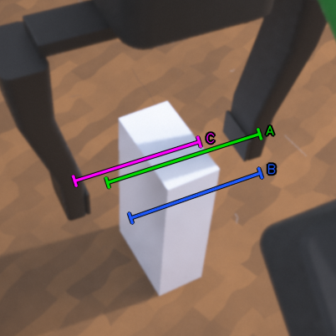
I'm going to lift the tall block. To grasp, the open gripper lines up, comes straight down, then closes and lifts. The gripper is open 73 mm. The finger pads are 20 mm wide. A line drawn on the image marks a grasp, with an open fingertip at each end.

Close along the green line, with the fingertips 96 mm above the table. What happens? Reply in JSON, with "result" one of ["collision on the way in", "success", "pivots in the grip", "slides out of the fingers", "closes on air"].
{"result": "closes on air"}
